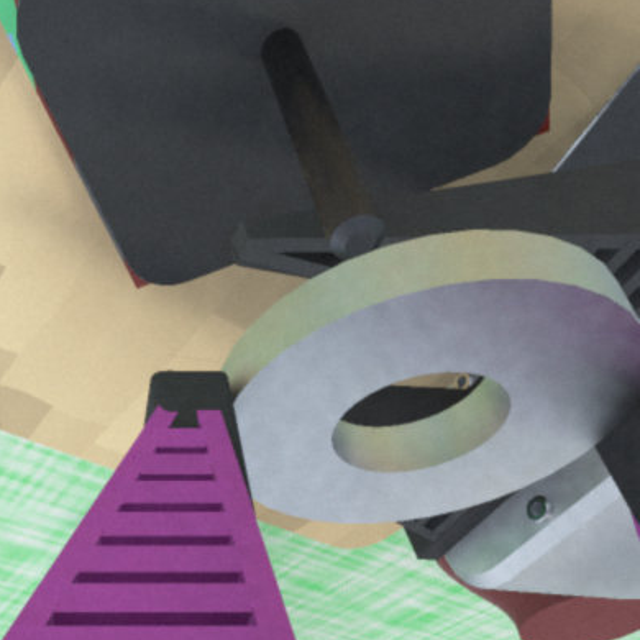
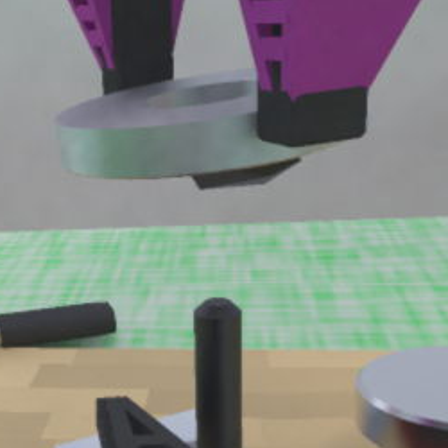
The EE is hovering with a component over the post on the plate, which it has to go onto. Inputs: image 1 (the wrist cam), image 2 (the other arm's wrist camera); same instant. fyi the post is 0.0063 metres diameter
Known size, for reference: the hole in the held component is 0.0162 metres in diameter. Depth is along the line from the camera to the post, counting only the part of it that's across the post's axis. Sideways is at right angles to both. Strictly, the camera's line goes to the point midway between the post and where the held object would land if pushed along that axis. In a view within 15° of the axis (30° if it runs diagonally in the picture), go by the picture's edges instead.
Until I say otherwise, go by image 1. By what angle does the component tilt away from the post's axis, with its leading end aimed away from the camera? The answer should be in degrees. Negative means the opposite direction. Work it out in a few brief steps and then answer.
Leading end at (403, 379)
10 mm back along its center line: (428, 460)
If it were straight, that would be at (433, 455)
The difference has a component of 3.6 px away from the camera
At about 6.08 px/mm, that's 3.6 / 6.08 = 0.6 mm
Its tail end leans asin(0.6 / 10) = 3° that way, so its leading end points towards the camera
So: -3
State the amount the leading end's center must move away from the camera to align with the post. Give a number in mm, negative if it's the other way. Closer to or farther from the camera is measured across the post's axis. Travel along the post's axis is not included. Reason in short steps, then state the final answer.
Image 1: leading end at (403, 379), post at (360, 244)
Image 2: leading end at (208, 141), post at (217, 301)
Let g be the gap along the axis, d the offset away from image 1's camera, and s the offset to the right in image 1
s ≈ -0.9 mm
In image 1 it looks 14.2 mm out along the axis: 0.65 g + 0.76 d + 0.01 s = 14.2
In image 2 it looks 20.6 mm out along the axis: 0.95 g - 0.28 d - 0.16 s = 20.6
Solving: g = 21.6 mm, d = 0.2 mm
So: -0.2
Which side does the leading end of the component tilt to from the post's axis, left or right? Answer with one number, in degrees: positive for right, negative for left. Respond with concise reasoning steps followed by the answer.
Leading end at (403, 379)
10 mm back along its center line: (428, 460)
If it were straight, that would be at (433, 455)
The difference has a component of 6.2 px left
At about 11.73 px/mm, that's 6.2 / 11.73 = 0.5 mm
Its tail end leans asin(0.5 / 10) = 3° that way, so its leading end points right
So: 3
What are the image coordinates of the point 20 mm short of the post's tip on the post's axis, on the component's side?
(408, 363)
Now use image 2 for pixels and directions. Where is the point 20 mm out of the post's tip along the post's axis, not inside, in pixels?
(215, 154)
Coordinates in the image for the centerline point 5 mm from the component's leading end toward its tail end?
(204, 101)
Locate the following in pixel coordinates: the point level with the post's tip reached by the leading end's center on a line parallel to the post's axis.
(210, 300)
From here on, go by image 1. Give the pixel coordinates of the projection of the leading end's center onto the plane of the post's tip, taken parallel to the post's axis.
(352, 249)
